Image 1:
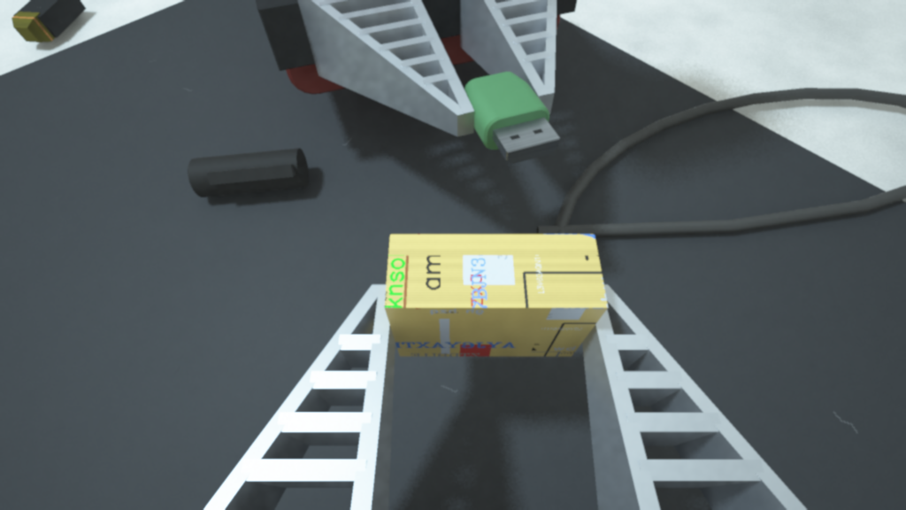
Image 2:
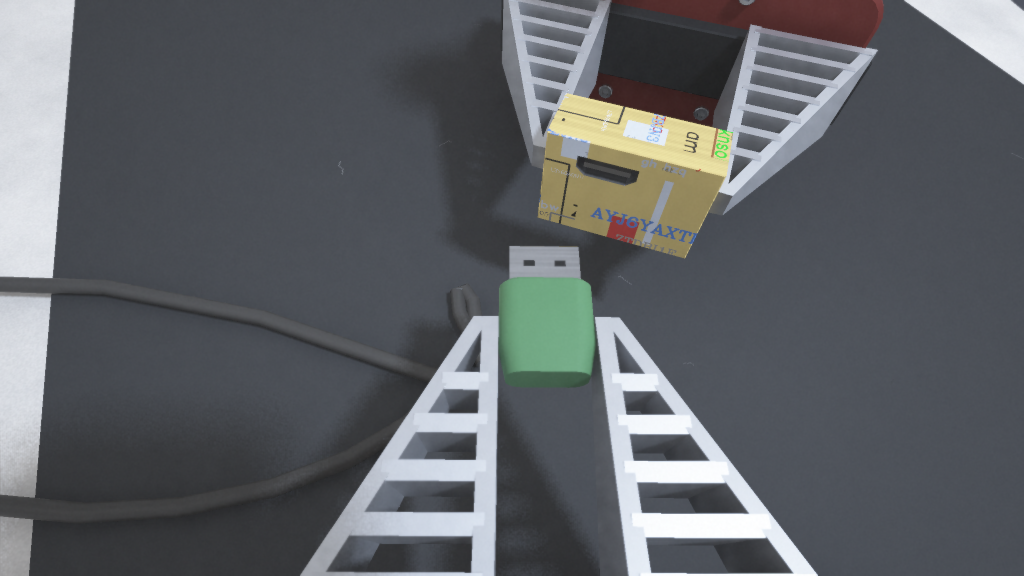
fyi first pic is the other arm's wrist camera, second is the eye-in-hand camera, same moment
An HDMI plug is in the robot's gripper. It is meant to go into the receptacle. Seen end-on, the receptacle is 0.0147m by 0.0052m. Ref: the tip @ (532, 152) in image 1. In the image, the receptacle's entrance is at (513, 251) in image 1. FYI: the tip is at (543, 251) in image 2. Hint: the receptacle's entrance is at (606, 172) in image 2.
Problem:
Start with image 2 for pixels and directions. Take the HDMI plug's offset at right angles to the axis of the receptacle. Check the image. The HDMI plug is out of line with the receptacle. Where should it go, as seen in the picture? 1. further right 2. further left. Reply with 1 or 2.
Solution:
1
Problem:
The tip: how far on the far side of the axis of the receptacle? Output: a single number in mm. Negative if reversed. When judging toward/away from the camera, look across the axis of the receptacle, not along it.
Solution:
1
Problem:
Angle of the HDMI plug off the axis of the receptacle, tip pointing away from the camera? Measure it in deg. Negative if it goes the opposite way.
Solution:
-4
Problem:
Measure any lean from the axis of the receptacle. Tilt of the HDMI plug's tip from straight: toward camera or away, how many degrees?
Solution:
Toward, 4°
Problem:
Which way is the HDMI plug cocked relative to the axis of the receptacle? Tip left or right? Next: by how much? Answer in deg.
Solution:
20 deg left
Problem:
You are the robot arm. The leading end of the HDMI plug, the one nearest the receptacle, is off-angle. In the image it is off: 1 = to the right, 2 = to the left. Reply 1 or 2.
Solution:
2
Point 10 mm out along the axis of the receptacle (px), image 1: (510, 213)
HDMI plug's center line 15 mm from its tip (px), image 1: (508, 116)
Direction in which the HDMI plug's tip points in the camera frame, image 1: [0.33, 0.77, -0.55]
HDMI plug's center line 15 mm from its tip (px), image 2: (545, 316)
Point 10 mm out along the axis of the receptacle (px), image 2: (596, 200)
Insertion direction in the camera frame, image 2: [0.33, -0.77, 0.55]
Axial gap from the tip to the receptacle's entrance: 28 mm
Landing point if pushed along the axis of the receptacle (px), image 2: (578, 166)
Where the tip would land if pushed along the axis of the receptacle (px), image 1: (544, 252)
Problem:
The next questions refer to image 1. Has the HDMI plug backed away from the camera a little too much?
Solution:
Yes
